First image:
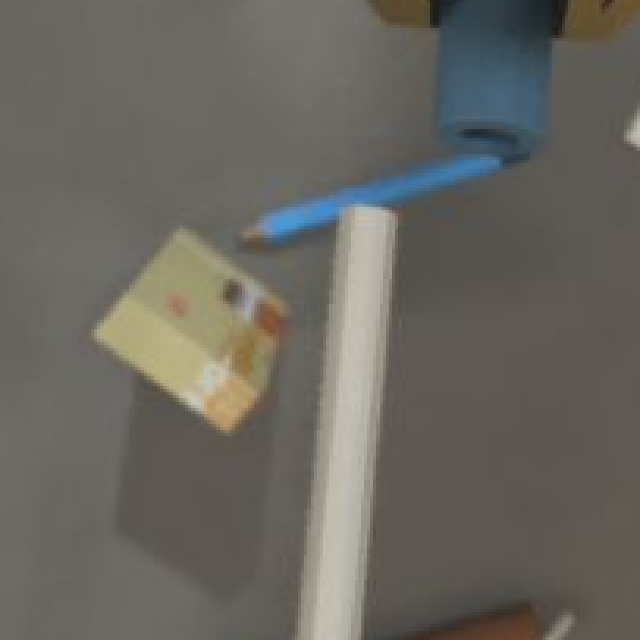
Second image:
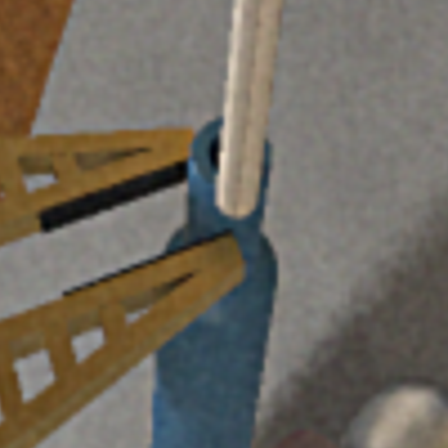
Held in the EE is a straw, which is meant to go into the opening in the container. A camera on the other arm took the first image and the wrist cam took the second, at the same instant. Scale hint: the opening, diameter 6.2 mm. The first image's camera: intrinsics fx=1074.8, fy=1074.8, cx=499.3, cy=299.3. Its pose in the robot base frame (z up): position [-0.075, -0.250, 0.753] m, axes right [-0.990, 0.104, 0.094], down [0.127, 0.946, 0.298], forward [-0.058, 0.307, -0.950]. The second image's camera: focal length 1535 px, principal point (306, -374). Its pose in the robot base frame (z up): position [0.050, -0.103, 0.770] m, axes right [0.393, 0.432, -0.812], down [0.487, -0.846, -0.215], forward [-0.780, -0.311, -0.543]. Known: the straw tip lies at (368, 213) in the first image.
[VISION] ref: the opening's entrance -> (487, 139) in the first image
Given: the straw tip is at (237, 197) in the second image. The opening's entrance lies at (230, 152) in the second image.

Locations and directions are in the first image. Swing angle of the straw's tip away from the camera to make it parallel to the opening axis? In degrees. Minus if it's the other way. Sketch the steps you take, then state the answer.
If it were straight, the straw would be seen about 76° from end-on
It's seen about 76° from end-on
Its back end leans 76 - 76 = 0°
So: 0

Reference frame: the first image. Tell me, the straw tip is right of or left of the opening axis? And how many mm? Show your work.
Tip at (368, 213), opening at (487, 139)
Gap along the axis ≈ 9.2 mm
Pushed straight in, it lands at (377, 118)
Its miss has a component of 111.8 px left
Scale that way ≈ 10.62 px/mm
Offset = 111.8 / 10.62 = 10.5 mm
So: left, 10.5 mm

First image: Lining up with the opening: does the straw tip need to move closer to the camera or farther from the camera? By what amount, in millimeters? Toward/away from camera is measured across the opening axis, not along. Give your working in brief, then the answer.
The first image: tip at (368, 213), opening at (487, 139)
The second image: tip at (237, 197), opening at (230, 152)
Let g be the gap along the axis, d the offset away from the first image's camera, and s the offset to the right in the first image
s ≈ -10.5 mm
In the first image it looks 7.5 mm out along the axis: 0.95 g + 0.32 d + 0.02 s = 7.5
In the second image it looks 1.4 mm across the axis (right is positive): 0.92 d - 0.39 s = 1.4
Solving: g = 9.1 mm, d = -2.9 mm
So: farther, 2.9 mm

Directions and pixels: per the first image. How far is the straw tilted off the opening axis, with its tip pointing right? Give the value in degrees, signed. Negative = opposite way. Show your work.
Tip at (368, 213)
30 mm back along its center line: (336, 550)
If it were straight, that would be at (336, 550)
The difference has a component of 0.0 px left
At about 11.68 px/mm, that's 0.0 / 11.68 = 0.0 mm
Its back end leans asin(0.0 / 30) = 0° that way
So: 0
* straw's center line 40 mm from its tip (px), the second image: (257, 20)
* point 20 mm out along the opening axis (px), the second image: (239, 73)
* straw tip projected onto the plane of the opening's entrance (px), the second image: (233, 231)
